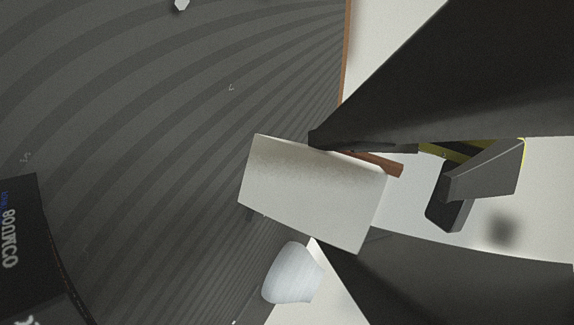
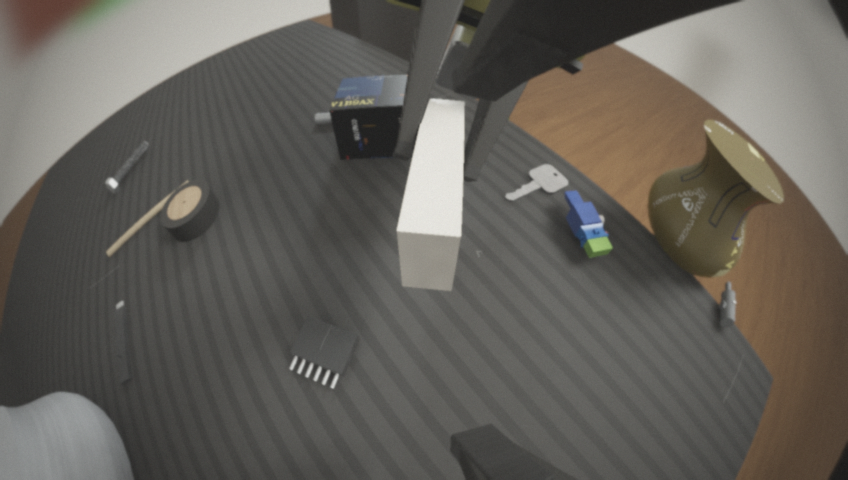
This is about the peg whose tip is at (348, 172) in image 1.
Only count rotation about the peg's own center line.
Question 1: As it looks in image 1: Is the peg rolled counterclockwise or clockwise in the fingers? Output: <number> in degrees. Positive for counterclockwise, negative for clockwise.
-17.8
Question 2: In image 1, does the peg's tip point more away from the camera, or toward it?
Away
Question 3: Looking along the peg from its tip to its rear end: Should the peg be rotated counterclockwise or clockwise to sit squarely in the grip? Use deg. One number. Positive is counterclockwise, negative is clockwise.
-17.8
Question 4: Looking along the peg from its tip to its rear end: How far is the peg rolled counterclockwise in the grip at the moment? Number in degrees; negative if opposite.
17.8
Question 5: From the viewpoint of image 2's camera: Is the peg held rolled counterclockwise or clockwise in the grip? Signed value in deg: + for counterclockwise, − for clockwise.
17.8
